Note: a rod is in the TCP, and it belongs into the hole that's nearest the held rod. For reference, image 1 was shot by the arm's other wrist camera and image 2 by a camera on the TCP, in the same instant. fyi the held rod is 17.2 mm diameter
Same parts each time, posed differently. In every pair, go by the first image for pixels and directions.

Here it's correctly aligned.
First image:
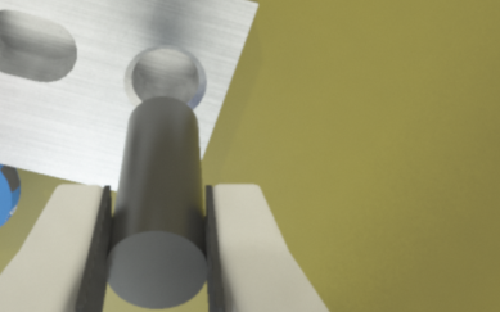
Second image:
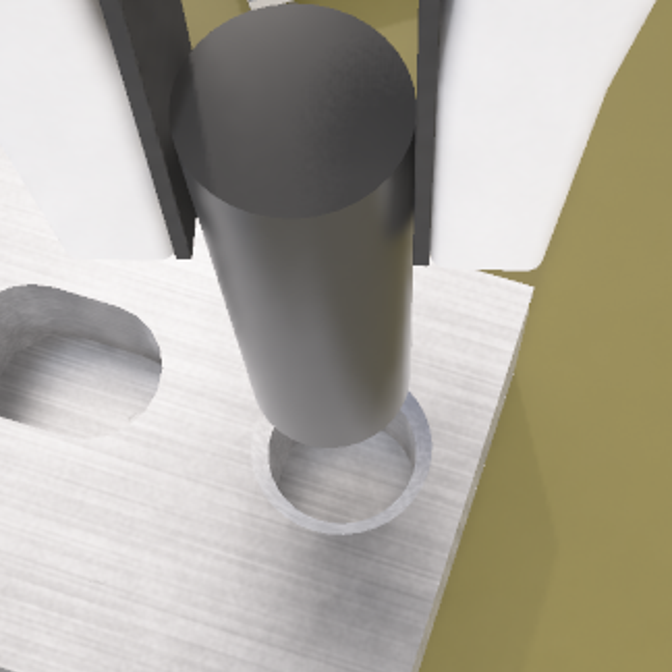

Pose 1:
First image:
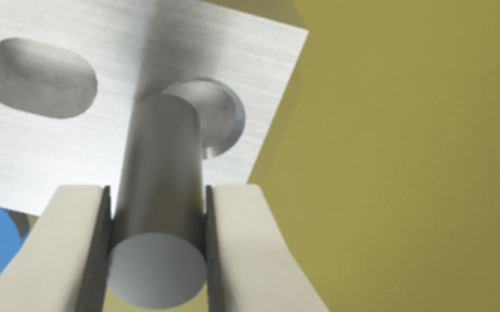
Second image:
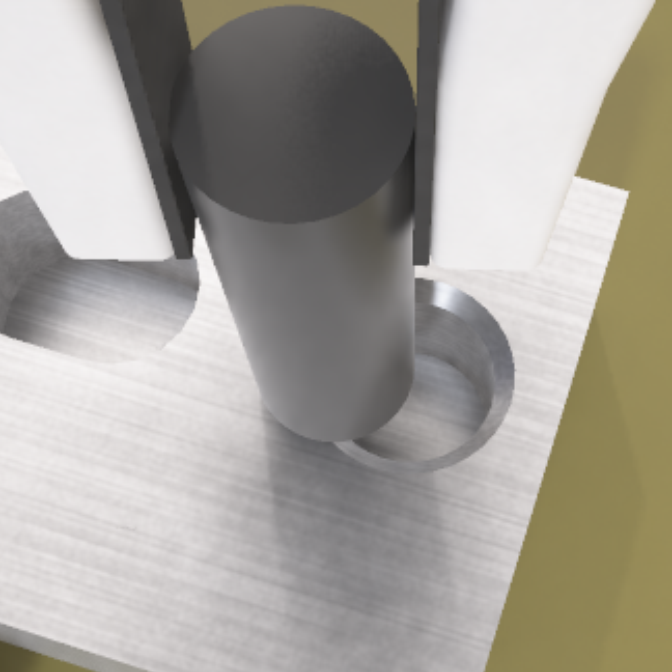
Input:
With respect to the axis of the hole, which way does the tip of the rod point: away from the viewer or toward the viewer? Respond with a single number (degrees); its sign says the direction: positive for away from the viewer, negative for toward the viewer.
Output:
-1.2
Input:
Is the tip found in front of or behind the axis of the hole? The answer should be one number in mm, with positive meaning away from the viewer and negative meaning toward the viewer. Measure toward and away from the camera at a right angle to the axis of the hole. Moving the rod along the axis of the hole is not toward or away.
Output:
0

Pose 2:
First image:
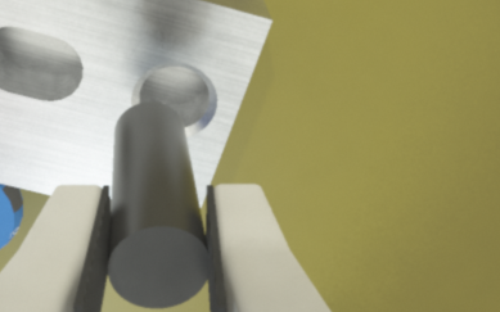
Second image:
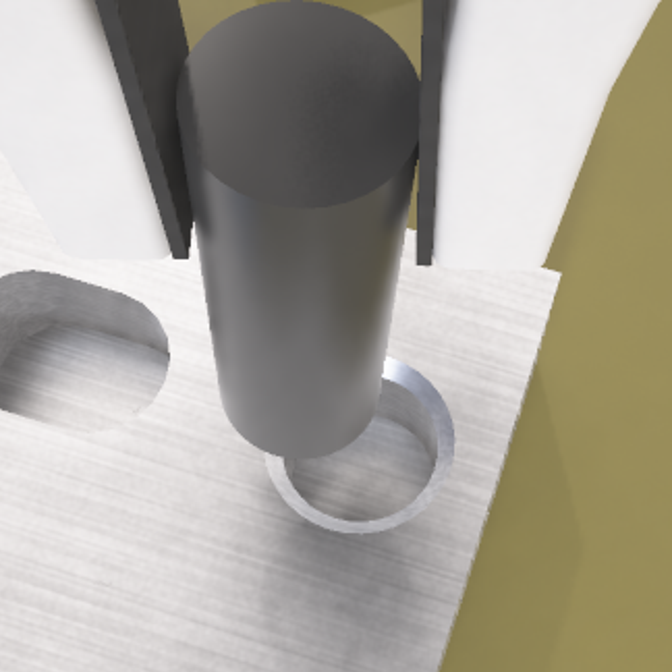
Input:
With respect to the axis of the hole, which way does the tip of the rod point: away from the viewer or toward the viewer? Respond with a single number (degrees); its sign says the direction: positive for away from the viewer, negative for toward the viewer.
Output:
+2.9

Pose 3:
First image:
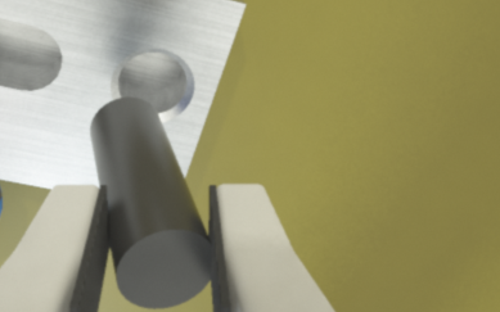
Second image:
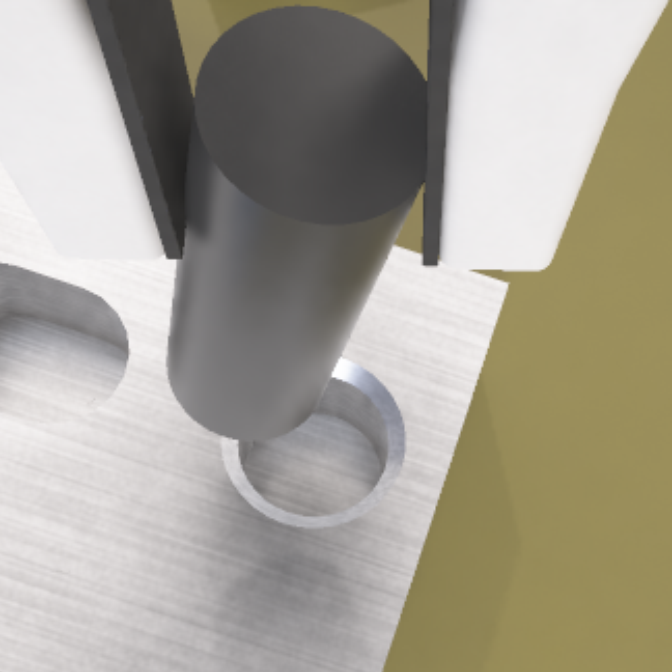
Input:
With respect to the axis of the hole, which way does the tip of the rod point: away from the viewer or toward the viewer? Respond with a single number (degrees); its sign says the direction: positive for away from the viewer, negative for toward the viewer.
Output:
-0.3
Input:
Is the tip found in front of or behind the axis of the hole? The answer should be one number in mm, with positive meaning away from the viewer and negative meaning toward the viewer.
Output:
0

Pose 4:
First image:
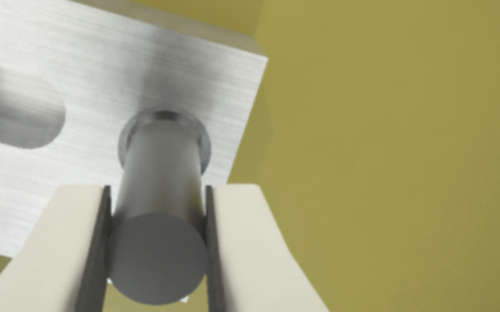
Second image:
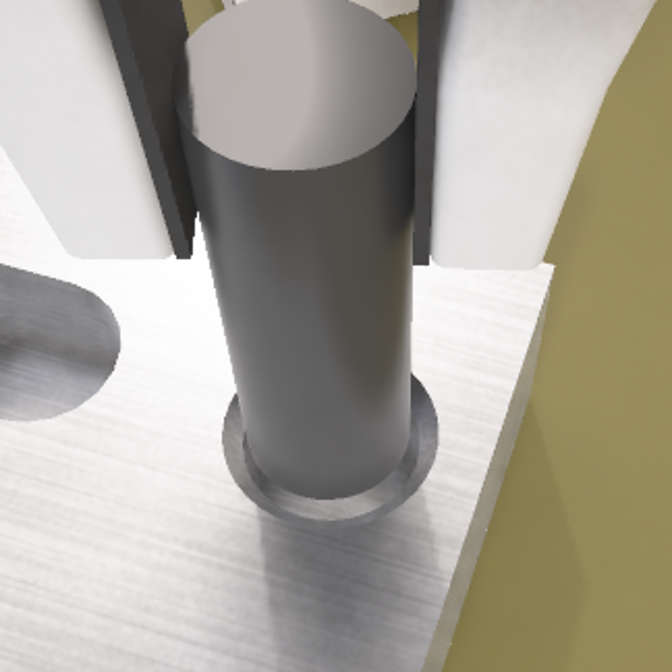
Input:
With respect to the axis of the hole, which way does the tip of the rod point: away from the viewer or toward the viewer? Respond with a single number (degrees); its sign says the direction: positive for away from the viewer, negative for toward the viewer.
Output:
0.0
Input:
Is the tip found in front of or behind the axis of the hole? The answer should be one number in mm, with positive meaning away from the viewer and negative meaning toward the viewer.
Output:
0

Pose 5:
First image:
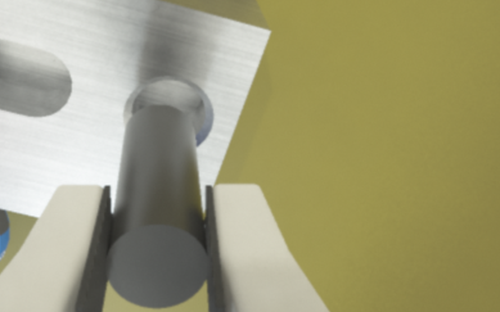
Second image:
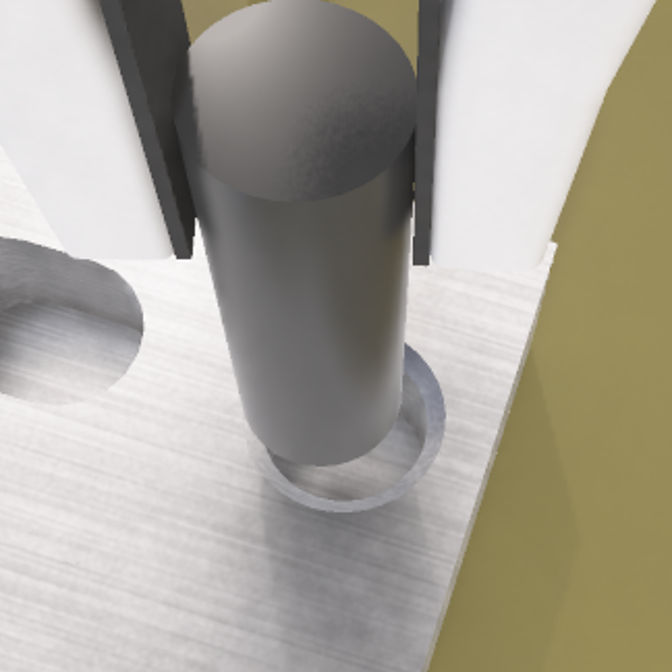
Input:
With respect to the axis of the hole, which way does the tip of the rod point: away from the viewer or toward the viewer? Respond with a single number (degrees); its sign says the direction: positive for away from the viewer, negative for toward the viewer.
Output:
+2.1
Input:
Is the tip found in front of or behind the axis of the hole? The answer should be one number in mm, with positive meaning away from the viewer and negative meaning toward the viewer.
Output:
+1
